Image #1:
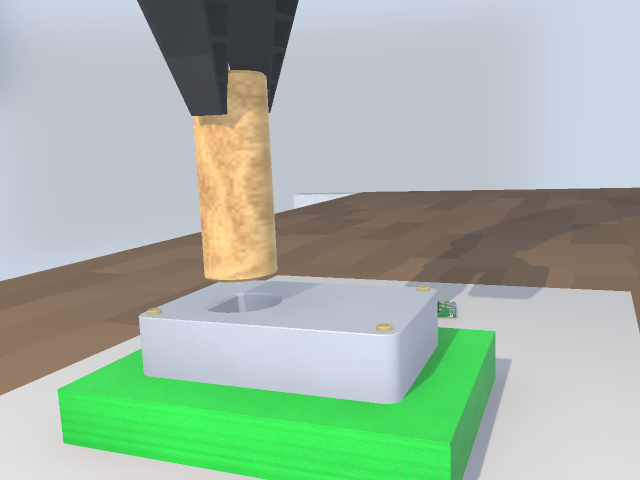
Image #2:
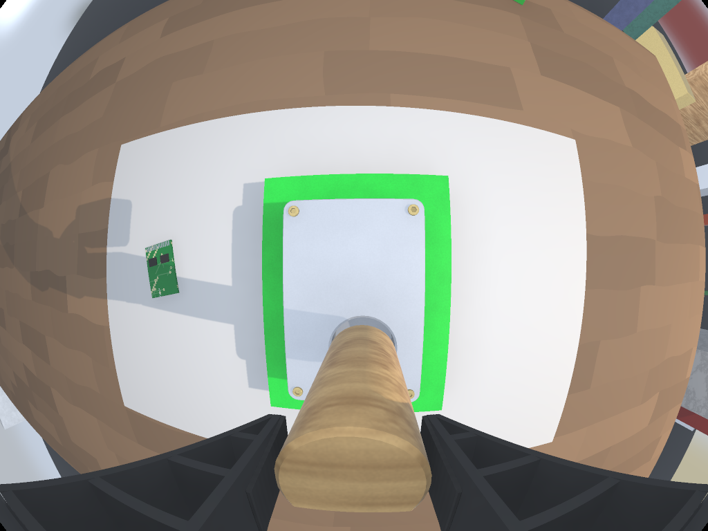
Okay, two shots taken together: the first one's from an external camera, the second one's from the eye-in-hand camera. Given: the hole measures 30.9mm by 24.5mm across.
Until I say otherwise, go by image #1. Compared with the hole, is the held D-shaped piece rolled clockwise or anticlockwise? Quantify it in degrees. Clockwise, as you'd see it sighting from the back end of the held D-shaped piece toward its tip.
0°
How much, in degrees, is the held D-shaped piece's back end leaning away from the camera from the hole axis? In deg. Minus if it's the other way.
0
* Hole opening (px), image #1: (241, 301)
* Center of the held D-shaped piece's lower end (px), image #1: (240, 274)
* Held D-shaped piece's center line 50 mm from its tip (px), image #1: (231, 146)
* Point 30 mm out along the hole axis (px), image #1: (236, 226)
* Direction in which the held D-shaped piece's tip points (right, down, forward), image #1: [0.04, 0.99, 0.15]
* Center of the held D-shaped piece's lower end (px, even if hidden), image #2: (362, 356)
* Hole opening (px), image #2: (362, 349)
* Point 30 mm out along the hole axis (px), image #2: (360, 374)
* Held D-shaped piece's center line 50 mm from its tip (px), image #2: (357, 418)
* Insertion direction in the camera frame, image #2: [0.05, -0.01, 1.00]
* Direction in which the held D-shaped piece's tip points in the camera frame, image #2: [0.05, -0.01, 1.00]
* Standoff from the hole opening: 10.9 mm
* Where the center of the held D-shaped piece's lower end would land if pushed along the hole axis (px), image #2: (362, 349)
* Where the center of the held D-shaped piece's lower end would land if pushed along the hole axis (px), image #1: (241, 301)
